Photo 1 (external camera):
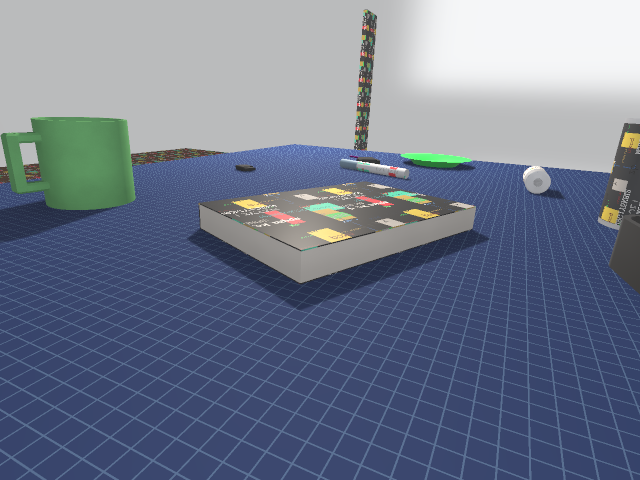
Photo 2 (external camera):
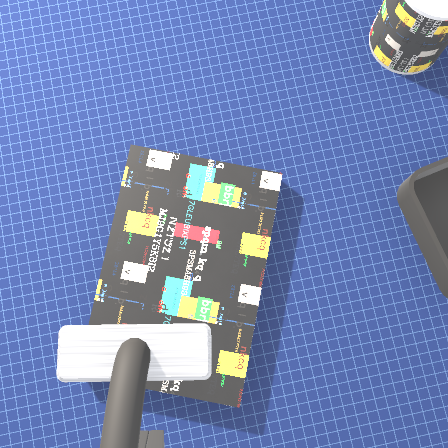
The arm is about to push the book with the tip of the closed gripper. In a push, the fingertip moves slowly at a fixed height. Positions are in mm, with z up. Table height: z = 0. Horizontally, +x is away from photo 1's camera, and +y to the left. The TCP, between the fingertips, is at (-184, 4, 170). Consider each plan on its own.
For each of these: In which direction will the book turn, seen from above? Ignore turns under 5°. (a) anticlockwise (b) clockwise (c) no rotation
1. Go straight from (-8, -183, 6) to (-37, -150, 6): c
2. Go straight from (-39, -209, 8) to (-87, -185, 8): b
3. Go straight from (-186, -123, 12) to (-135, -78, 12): b
